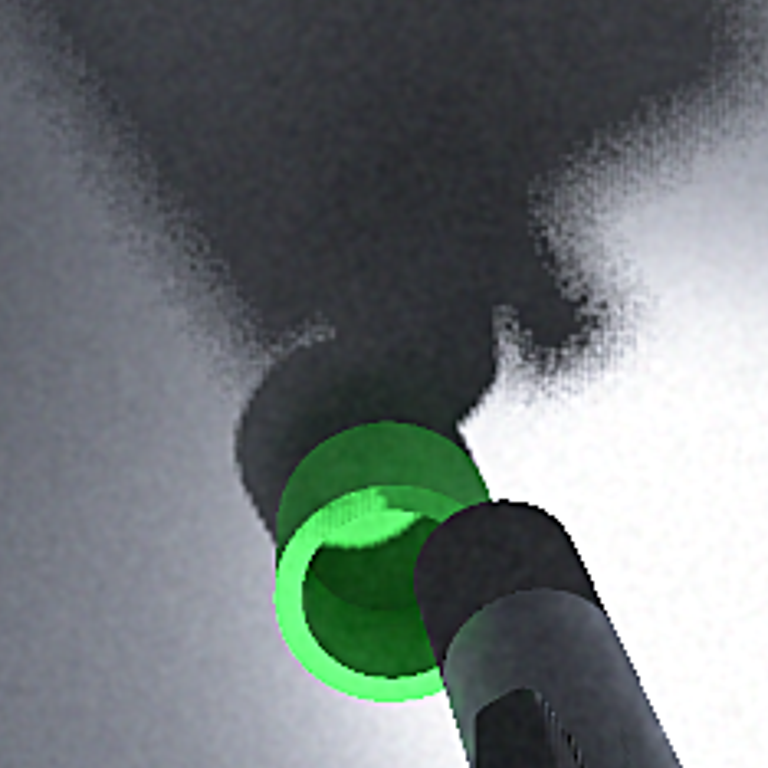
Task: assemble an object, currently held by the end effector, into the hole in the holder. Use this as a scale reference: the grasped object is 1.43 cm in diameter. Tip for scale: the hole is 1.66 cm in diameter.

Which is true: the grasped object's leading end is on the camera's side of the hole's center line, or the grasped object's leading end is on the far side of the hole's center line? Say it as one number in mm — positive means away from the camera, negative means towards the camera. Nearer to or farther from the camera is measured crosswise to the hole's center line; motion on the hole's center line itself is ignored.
-3.7
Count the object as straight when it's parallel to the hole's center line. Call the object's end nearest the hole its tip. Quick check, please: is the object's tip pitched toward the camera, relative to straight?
Yes
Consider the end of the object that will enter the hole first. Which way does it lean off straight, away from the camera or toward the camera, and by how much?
Toward the camera, 6°
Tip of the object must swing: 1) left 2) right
2
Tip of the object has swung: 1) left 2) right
1
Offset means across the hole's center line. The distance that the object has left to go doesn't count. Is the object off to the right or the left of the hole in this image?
The right
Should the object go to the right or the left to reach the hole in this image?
The left
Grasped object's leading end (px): (494, 572)
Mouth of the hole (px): (392, 596)
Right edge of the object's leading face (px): (577, 556)
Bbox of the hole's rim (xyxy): [301, 511, 483, 678]
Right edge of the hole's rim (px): (483, 582)
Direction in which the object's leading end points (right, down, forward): [-0.01, -0.48, 0.88]
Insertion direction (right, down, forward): [0.09, -0.40, 0.91]
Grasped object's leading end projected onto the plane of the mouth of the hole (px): (488, 543)
